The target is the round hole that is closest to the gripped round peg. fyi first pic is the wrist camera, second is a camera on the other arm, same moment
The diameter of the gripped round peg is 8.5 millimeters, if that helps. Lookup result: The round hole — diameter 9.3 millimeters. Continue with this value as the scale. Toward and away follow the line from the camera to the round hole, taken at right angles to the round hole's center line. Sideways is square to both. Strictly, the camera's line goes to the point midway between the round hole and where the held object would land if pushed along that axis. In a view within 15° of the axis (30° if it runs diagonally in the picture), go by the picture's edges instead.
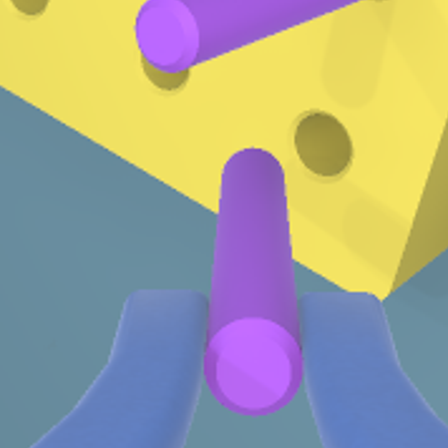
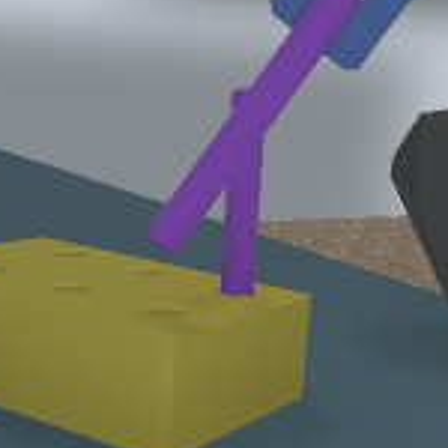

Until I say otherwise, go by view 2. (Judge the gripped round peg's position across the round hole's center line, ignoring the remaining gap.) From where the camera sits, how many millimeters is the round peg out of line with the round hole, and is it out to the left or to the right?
2 mm, to the left
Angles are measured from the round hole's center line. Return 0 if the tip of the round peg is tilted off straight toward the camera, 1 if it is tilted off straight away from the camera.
1
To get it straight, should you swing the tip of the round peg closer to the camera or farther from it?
closer
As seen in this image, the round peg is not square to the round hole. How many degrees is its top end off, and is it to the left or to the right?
32 degrees, to the right
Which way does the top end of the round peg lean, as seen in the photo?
Right
